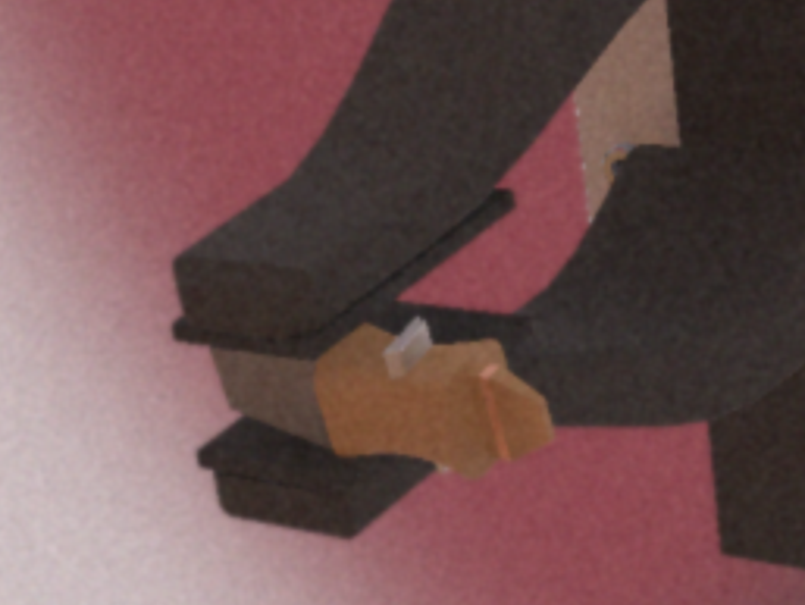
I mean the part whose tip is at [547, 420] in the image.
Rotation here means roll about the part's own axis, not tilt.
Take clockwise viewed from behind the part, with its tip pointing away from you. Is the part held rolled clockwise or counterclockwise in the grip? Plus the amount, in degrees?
Clockwise, 10°
